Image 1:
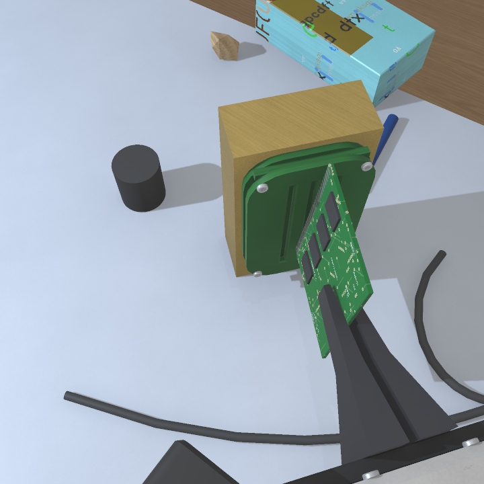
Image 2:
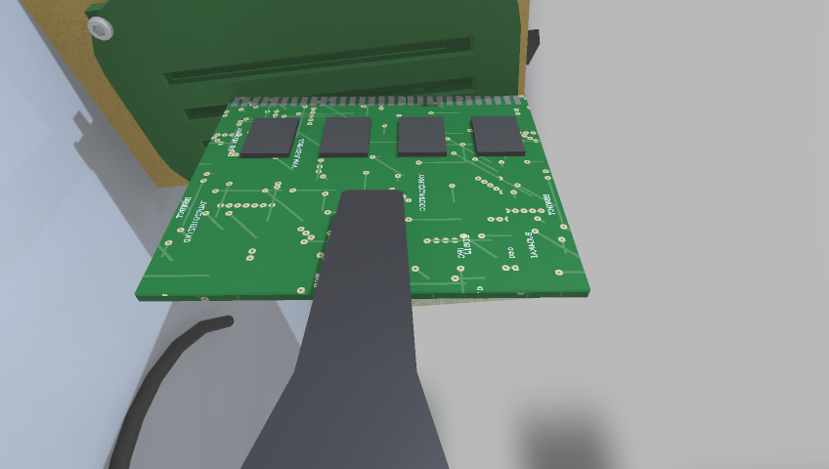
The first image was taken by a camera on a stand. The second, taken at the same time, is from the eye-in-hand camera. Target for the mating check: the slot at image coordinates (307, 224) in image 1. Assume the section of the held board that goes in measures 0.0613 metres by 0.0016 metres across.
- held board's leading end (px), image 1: (311, 210)
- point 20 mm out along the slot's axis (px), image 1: (321, 265)
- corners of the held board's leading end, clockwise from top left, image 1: (328, 164), (332, 164), (299, 246), (295, 247)
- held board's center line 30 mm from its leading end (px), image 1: (329, 275)
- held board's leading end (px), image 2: (379, 99)
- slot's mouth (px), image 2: (325, 100)
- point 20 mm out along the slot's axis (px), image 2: (313, 164)
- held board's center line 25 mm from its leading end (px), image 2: (373, 172)
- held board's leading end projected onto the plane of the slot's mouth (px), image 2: (379, 97)
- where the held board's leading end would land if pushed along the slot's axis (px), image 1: (311, 209)

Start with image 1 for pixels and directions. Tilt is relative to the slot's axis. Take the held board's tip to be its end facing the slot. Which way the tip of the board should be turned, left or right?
It should be turned to the left.

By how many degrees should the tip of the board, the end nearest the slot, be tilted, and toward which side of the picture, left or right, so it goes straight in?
4° to the left

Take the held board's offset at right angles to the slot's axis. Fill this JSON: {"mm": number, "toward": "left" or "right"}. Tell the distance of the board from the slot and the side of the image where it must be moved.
{"mm": 3.8, "toward": "left"}

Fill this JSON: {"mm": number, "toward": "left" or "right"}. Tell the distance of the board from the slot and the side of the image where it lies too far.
{"mm": 3.8, "toward": "right"}

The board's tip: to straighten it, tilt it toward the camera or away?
Toward, by 2°.

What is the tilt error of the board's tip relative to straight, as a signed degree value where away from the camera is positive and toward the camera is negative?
+2°

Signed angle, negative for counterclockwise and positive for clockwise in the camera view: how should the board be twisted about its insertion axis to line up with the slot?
-7°

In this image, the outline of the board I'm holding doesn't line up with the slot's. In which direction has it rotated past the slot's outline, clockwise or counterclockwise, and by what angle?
Clockwise, 7°.

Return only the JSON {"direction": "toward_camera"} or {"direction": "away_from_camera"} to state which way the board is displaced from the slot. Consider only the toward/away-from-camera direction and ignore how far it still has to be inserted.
{"direction": "toward_camera"}
